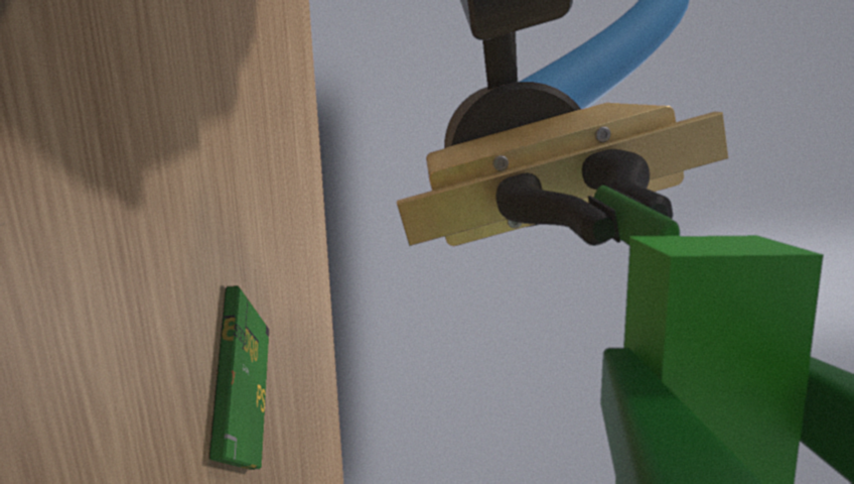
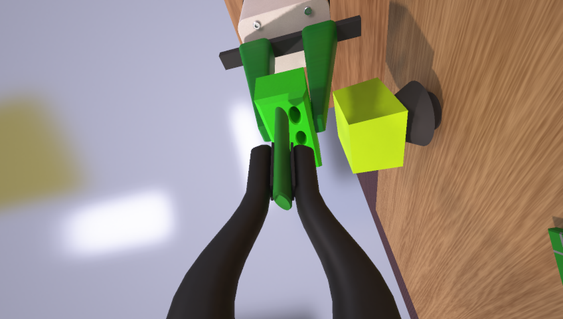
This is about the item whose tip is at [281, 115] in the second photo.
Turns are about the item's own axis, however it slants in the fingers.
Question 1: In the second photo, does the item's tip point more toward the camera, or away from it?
Away
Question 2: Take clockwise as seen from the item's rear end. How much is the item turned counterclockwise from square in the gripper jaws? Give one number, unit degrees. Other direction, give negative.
22.0
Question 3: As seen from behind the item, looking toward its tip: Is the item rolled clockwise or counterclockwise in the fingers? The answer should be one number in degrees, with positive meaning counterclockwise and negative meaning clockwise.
22.0
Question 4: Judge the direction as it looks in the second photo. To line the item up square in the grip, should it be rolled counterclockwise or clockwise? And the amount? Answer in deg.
22.0° clockwise
